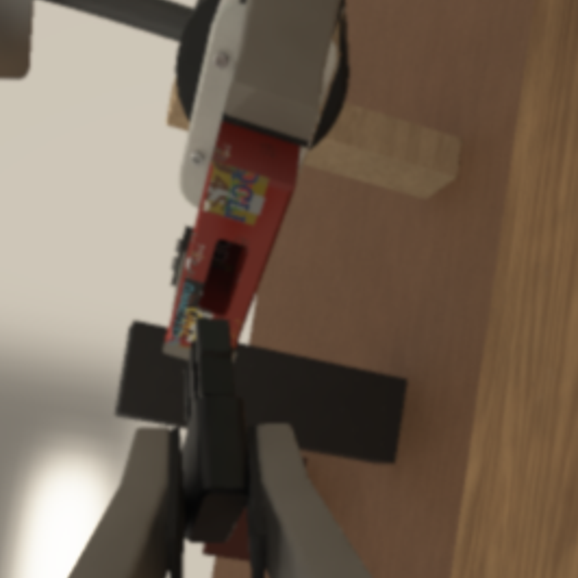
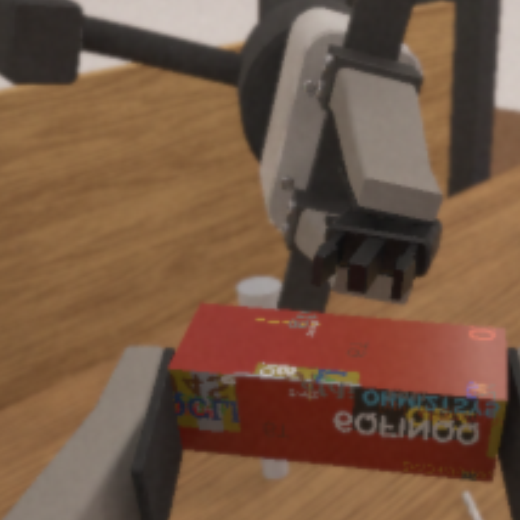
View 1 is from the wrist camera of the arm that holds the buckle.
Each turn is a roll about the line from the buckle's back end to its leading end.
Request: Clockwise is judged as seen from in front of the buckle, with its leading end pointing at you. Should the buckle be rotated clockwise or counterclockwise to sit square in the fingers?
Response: Clockwise
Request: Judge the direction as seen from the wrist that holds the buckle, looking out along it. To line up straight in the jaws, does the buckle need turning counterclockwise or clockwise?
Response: Counterclockwise
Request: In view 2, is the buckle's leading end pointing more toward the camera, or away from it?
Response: Toward
